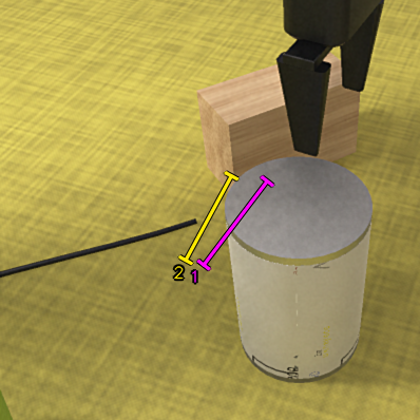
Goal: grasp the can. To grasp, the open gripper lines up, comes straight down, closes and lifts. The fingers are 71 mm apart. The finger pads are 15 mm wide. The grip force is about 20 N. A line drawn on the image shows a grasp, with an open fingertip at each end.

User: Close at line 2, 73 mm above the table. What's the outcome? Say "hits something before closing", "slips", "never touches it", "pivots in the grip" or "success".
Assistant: never touches it
